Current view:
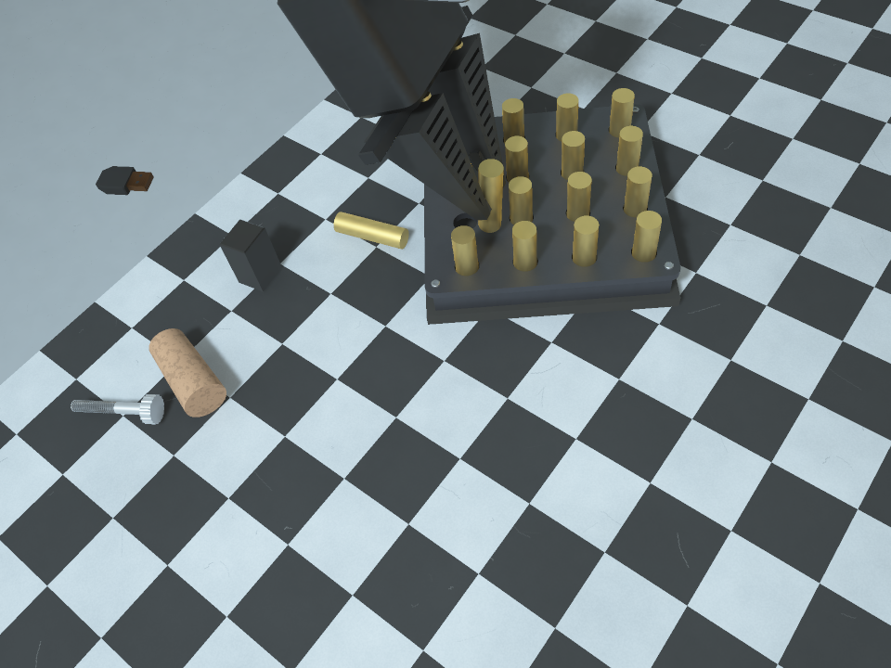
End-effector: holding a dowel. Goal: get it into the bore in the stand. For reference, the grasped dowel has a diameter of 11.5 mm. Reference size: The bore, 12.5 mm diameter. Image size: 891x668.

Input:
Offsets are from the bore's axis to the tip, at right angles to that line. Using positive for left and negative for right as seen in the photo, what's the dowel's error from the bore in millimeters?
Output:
-12.4 mm

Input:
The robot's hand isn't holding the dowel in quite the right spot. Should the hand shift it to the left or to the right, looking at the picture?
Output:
It should shift it to the left.

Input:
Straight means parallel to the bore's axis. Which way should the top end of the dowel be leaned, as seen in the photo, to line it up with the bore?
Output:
Left

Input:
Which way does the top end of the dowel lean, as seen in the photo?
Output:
Right

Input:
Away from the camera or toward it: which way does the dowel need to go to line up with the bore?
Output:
away

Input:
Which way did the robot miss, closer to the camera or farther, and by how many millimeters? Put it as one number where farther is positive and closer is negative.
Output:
-8.4 mm

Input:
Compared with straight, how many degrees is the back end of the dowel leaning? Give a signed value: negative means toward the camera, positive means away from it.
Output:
-3°

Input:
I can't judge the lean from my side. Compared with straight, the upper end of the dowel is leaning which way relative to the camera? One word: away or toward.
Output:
toward

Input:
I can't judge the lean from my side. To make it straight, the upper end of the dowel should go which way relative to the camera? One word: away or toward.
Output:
away
